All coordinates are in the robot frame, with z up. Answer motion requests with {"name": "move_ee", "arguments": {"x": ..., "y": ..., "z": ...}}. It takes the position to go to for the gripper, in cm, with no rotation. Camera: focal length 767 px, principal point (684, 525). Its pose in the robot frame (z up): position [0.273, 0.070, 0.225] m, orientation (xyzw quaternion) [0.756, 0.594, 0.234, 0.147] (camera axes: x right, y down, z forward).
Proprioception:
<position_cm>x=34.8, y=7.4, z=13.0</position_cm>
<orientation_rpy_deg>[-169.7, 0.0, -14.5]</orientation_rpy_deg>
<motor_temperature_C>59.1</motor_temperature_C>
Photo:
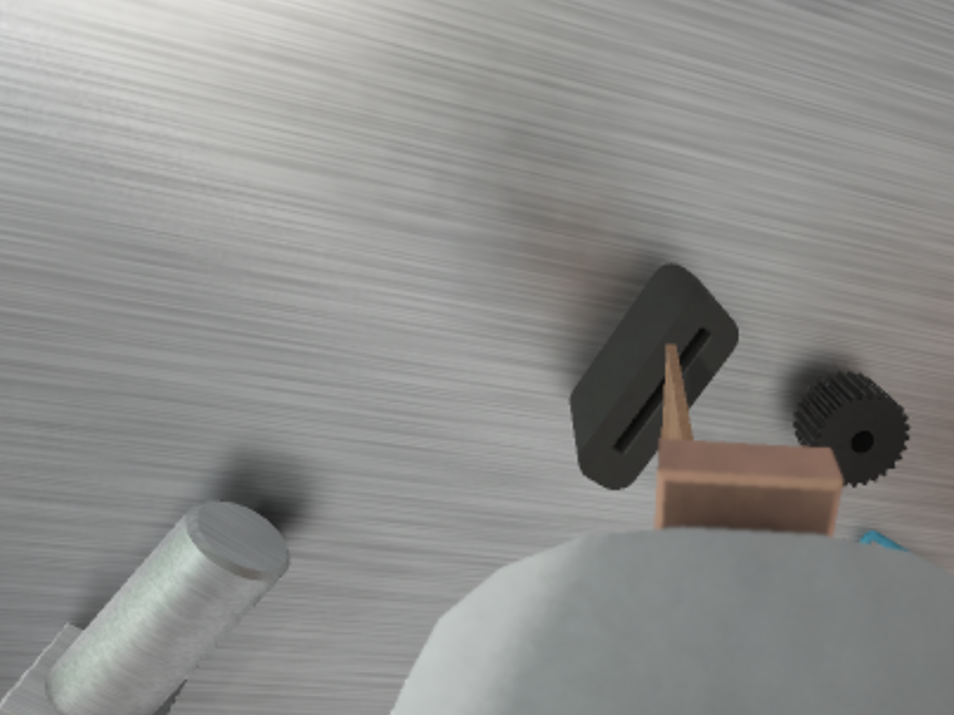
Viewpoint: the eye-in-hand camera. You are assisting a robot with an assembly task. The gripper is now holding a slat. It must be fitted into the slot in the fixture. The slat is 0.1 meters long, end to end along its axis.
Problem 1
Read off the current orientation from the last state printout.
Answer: [-169.7, 0.0, -14.5]
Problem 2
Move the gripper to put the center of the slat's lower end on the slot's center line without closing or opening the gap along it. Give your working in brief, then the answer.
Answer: Now at x=34.8, y=7.4, z=13.0
Move by x=-0.1, y=0.1, z=0.0
x: 34.8 - 0.1 = 34.7
y: 7.4 + 0.1 = 7.5
z: 13.0 + 0.0 = 13.0
Answer: {"name": "move_ee", "arguments": {"x": 34.7, "y": 7.5, "z": 13.0}}
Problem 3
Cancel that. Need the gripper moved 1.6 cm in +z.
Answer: {"name": "move_ee", "arguments": {"x": 34.8, "y": 7.4, "z": 14.6}}
